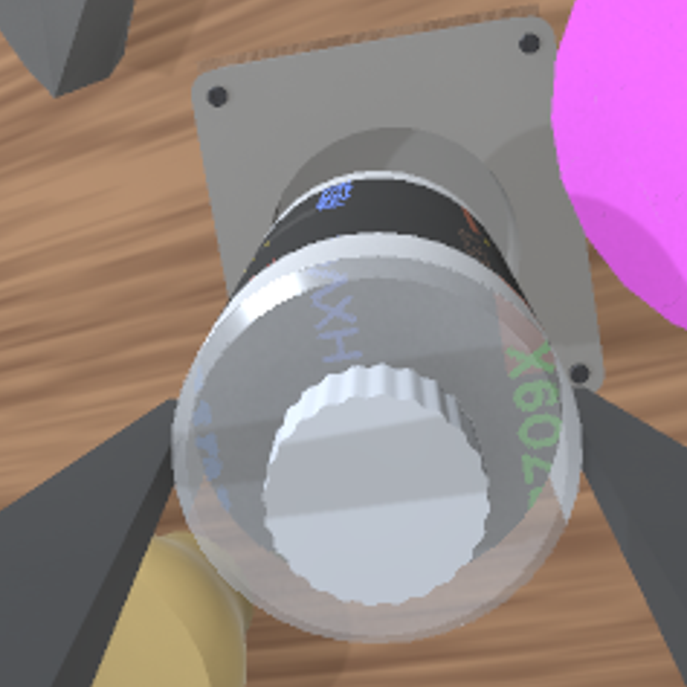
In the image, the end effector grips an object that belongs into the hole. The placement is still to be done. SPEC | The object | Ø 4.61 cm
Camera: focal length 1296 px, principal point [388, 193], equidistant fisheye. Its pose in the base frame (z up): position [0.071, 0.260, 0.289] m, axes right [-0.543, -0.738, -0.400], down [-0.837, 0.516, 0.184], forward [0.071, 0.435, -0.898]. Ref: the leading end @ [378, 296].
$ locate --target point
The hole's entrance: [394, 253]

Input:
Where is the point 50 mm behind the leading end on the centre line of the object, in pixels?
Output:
[378, 365]
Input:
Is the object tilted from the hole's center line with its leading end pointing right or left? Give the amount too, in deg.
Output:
Right, 1°
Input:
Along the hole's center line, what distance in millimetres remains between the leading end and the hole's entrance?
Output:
Hard to tell from nearly end-on: probably 28 to 56 mm. A side view would settle it.
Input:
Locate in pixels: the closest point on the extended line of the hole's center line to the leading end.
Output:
[398, 286]
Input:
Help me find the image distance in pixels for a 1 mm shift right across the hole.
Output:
4.8
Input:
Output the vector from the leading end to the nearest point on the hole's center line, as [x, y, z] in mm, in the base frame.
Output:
[-0.5, -3.6, -1.6]
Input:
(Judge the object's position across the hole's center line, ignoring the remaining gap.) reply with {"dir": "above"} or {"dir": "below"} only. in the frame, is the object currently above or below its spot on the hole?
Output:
{"dir": "below"}
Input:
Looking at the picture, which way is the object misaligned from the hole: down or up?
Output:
Down
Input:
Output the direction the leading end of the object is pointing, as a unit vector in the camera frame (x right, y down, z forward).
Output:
[0.00, -0.12, 0.99]
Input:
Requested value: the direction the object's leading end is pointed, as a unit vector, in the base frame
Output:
[0.17, 0.37, -0.91]
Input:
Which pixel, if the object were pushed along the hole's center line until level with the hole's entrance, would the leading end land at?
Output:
[377, 261]
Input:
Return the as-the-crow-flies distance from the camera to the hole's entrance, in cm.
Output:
26.9 cm
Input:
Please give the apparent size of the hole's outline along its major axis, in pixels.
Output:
251 px
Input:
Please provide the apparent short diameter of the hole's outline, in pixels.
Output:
246 px
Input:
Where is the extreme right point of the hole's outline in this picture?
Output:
[520, 252]
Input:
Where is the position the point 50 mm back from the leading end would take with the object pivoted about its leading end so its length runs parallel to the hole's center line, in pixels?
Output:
[382, 367]
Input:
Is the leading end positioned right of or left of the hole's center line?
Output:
Left
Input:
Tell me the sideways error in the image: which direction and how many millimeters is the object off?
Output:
Left, 4 mm
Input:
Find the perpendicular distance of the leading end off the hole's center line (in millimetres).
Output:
4 mm
